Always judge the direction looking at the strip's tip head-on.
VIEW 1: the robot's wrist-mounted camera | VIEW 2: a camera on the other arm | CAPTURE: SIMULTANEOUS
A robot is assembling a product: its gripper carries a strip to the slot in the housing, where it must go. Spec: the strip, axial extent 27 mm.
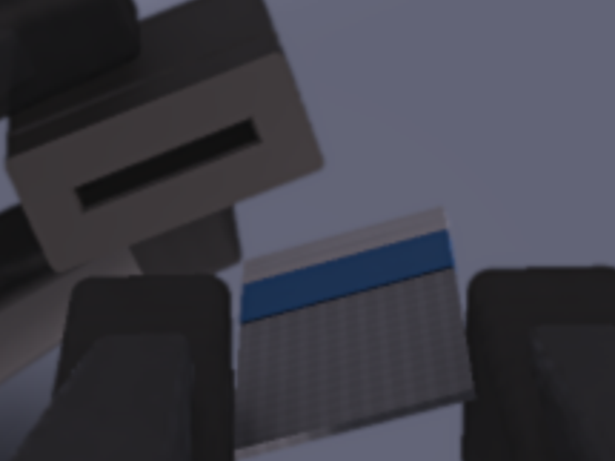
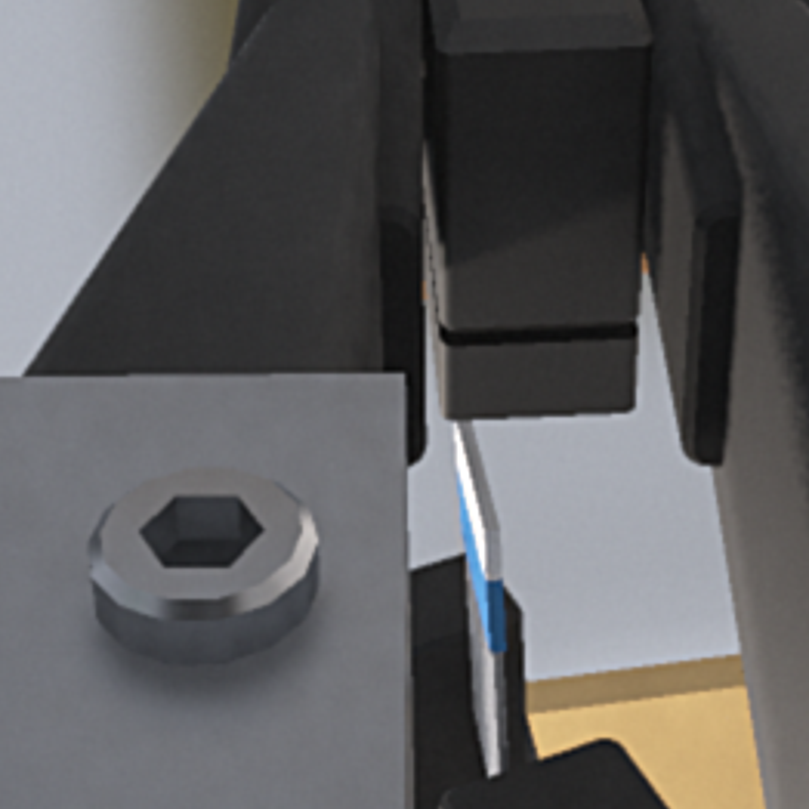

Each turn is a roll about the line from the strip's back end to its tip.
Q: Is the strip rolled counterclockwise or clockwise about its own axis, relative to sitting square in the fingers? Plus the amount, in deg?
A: clockwise, 16°

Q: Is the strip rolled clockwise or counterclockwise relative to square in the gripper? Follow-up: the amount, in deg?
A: clockwise, 16°
